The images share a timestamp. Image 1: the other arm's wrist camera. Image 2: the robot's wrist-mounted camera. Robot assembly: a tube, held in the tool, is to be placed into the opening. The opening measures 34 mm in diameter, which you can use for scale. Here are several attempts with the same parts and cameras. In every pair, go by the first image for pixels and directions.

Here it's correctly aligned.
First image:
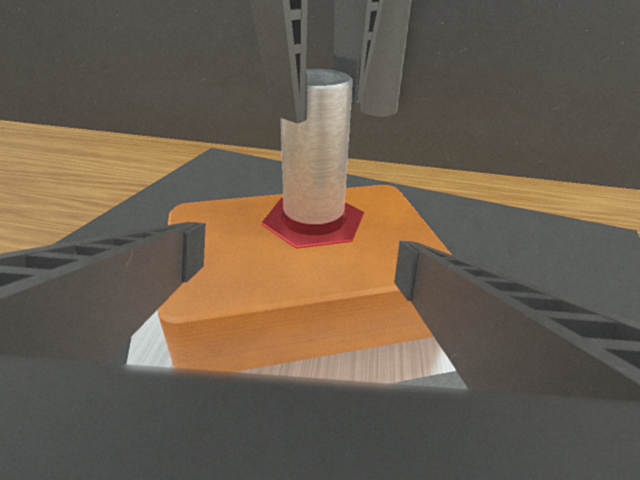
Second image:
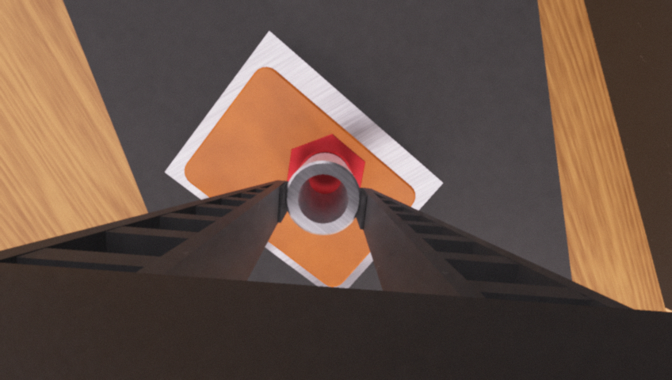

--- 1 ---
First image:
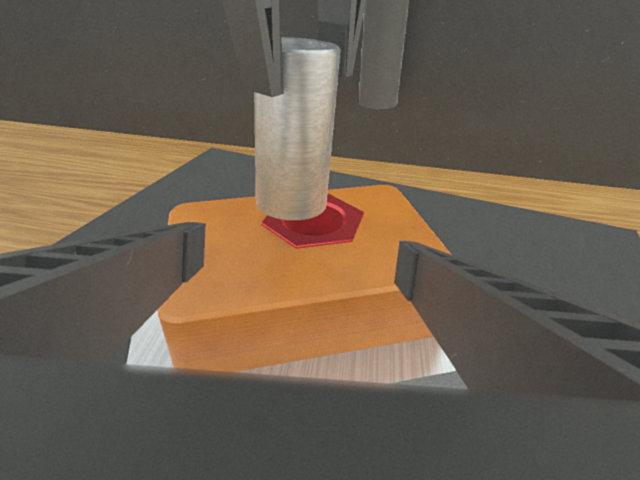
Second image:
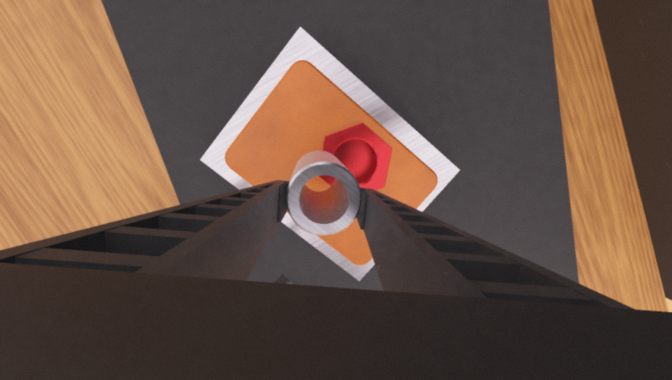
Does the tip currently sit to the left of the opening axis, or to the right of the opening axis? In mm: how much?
left, 11.6 mm
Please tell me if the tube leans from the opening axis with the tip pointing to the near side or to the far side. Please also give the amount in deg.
near side, 2°
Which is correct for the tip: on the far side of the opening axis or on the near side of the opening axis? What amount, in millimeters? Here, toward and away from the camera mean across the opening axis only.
near side, 24.8 mm
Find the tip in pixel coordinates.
(291, 202)
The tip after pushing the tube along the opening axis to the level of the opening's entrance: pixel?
(292, 242)

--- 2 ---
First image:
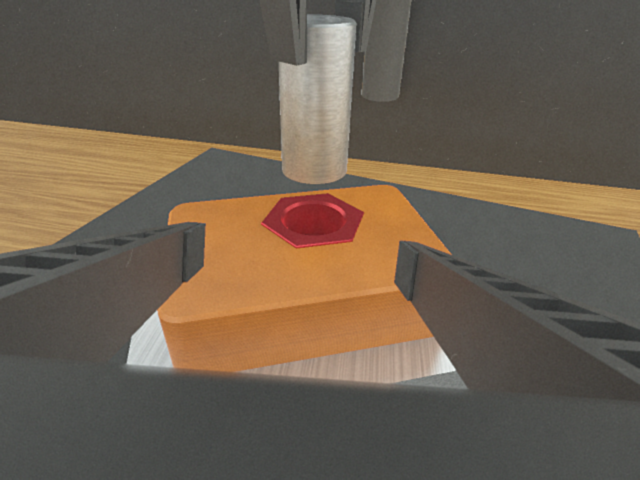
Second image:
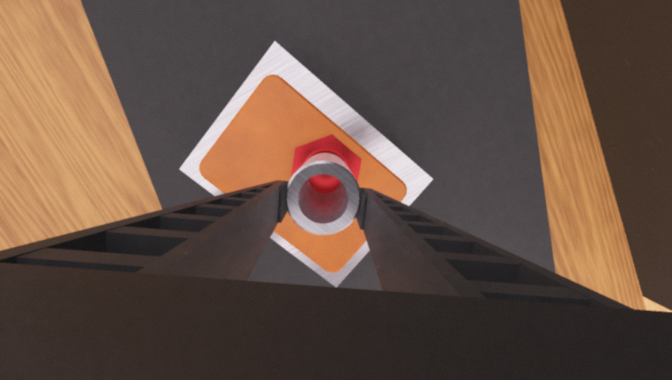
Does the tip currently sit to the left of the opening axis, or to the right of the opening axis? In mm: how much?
0.0 mm
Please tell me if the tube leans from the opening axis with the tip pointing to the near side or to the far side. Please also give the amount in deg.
0°
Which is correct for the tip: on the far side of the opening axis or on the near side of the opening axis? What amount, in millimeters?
0.0 mm
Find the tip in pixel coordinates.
(314, 169)
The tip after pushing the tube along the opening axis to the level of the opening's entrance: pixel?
(313, 216)

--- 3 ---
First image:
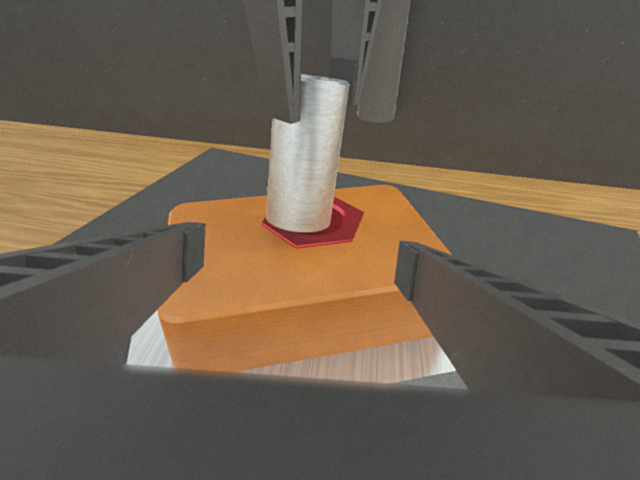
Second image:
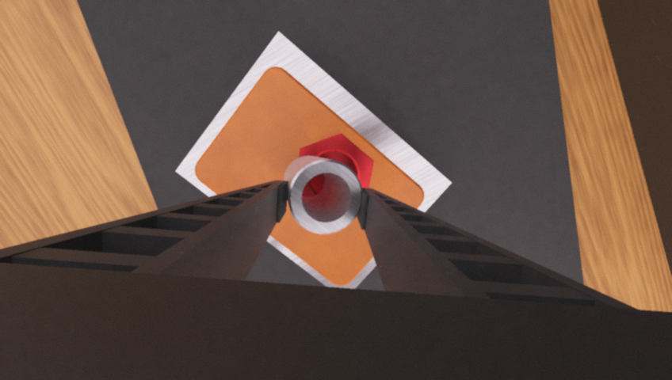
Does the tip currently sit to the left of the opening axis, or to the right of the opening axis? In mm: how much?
left, 8.4 mm
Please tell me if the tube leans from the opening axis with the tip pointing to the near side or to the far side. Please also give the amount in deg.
near side, 10°
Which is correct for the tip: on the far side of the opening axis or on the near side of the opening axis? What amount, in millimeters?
near side, 14.4 mm
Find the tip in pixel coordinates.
(298, 218)
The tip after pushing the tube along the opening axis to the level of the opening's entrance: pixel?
(298, 231)

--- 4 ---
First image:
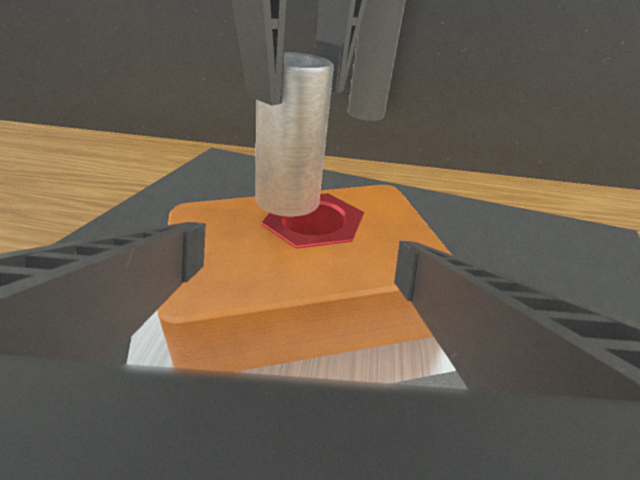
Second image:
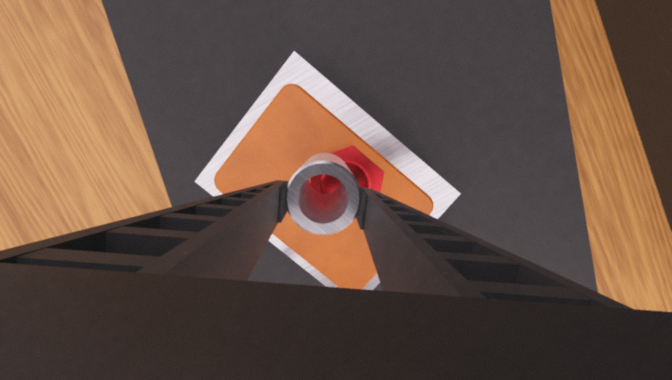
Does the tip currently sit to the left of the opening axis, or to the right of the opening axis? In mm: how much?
left, 14.1 mm
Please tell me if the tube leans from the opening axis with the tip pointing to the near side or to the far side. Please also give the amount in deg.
near side, 1°
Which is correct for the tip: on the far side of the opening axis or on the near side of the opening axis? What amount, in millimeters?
near side, 6.1 mm
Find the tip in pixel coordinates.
(287, 199)
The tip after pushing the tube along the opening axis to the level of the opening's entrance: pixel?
(288, 222)

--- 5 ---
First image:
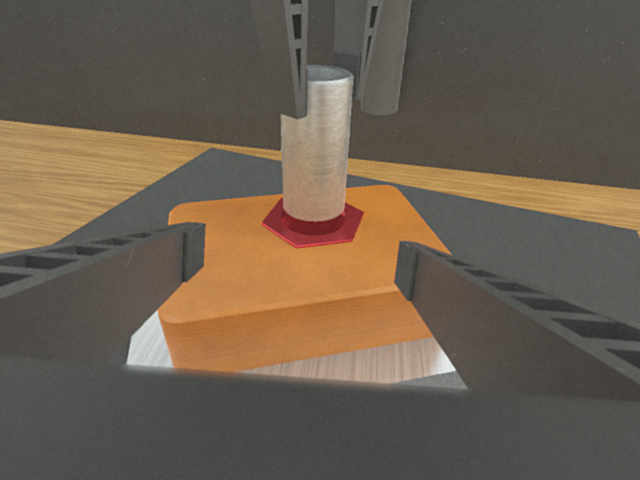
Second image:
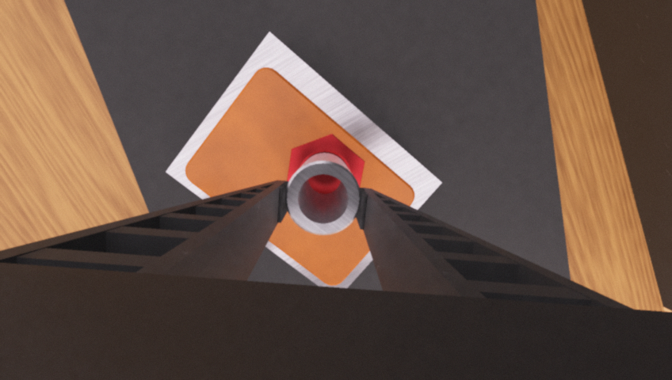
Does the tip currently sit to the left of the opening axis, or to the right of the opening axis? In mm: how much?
0.0 mm
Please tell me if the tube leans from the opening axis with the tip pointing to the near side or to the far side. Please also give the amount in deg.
0°
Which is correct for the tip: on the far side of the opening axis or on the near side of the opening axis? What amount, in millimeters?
near side, 0.2 mm
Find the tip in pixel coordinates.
(314, 204)
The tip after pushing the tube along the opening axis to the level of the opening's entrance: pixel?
(313, 217)
